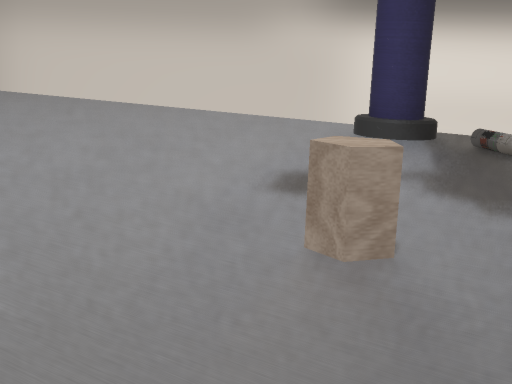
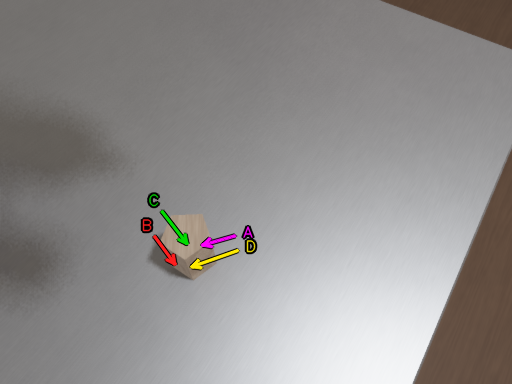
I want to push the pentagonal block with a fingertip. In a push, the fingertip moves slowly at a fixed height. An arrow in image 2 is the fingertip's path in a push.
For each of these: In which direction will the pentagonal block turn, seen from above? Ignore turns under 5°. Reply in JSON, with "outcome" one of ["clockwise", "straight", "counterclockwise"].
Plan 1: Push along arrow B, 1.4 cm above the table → {"outcome": "counterclockwise"}
